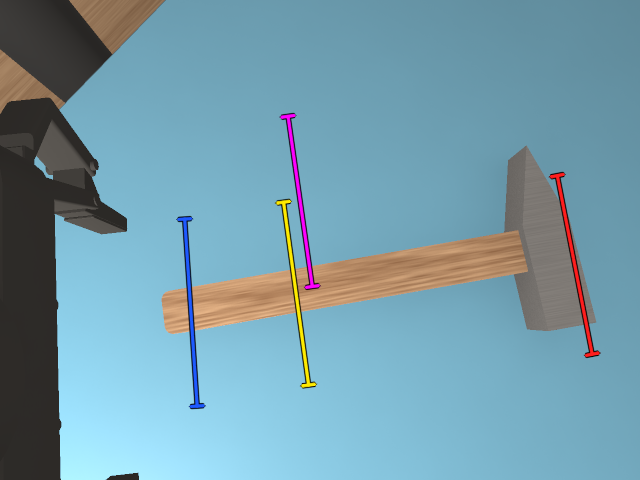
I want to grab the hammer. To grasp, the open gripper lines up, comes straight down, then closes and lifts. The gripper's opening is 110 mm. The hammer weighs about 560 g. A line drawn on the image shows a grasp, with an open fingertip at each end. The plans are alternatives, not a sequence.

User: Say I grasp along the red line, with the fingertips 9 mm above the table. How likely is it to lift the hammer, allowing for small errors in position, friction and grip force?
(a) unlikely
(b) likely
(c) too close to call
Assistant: a

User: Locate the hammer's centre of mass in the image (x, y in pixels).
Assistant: [519, 257]

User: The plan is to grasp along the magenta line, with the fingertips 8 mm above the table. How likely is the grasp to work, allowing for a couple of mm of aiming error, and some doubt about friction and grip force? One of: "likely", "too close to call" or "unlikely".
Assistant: unlikely
